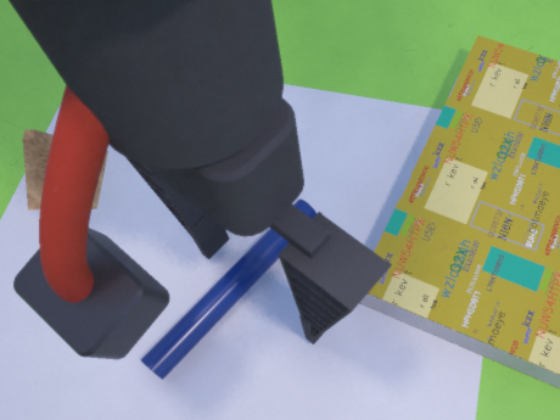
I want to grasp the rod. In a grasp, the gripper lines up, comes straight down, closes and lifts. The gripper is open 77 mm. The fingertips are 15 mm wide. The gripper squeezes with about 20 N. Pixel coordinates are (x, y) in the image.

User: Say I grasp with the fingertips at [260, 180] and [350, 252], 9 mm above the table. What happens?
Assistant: It's held firmly, and lifts cleanly.
